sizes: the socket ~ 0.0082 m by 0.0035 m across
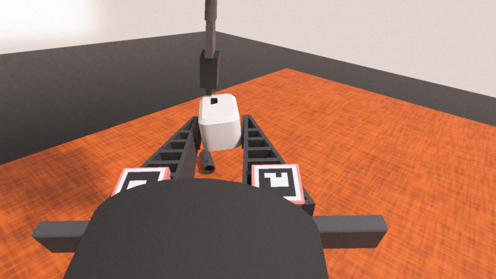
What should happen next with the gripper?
Swing the held part's back end 9 degrees left and 8 degrees away from the camera, pivoting on its tip. Roll it 8 degrees counterclockwise, as seen from its back end. Shift the held part 1.8 mm right and 9.4 mm toward the camera. Then push it straight in.
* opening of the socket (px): [214, 100]
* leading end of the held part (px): [209, 93]
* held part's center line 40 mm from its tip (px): [211, 11]
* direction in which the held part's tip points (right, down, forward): [-0.11, 0.78, 0.62]
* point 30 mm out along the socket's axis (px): [204, 37]
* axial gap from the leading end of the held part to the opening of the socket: 0.6 mm
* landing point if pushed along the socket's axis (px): [209, 94]
